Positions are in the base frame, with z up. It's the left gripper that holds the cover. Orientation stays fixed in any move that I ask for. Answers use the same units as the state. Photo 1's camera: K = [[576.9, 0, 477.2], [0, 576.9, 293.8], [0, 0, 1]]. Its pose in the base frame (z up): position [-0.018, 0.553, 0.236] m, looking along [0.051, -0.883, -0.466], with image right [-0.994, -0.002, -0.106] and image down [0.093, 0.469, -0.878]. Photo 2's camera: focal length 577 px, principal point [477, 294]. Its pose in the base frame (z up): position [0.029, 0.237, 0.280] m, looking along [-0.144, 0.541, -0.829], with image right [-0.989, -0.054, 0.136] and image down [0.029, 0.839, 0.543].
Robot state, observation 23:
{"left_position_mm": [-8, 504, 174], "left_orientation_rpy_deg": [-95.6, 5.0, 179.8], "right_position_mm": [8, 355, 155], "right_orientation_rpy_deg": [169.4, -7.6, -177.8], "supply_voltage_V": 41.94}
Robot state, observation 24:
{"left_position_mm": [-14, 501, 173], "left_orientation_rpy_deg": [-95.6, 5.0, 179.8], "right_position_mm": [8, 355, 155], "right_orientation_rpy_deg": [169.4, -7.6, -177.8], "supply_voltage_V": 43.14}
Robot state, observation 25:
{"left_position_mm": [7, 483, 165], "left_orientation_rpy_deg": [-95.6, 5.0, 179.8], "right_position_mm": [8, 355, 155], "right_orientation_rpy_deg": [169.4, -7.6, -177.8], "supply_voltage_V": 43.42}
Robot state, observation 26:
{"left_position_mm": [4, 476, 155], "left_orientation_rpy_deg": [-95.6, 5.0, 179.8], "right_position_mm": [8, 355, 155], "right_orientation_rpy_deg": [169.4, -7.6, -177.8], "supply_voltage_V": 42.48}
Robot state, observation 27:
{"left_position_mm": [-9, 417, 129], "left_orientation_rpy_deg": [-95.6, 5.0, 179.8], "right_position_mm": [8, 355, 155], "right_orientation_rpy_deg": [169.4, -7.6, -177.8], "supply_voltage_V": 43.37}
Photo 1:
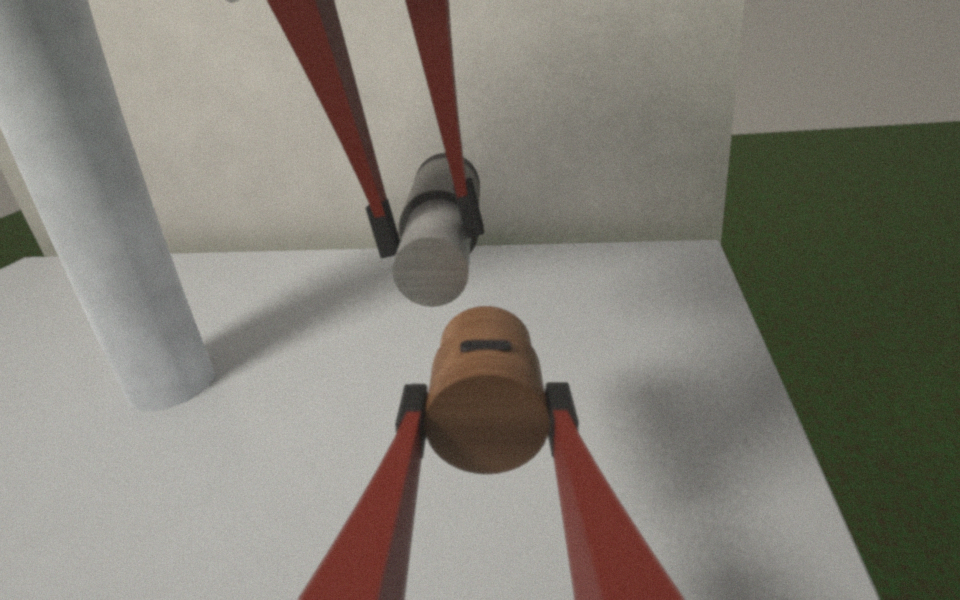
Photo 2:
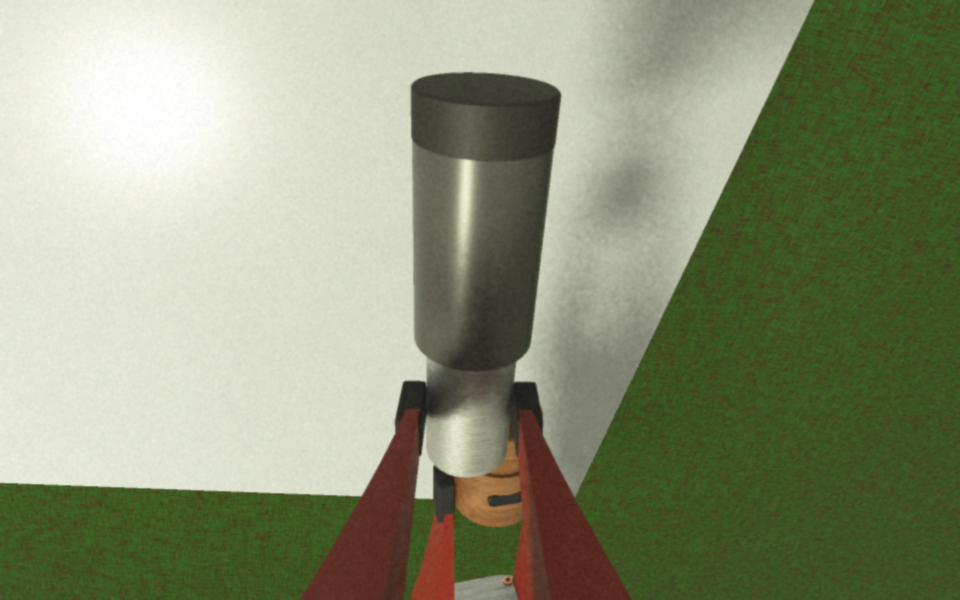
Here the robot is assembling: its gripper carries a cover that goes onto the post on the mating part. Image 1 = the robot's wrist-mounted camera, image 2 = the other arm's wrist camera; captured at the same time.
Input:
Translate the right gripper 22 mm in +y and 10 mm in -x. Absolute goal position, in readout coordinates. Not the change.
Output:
[-2, 377, 155]
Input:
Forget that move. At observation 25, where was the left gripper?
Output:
[7, 483, 165]
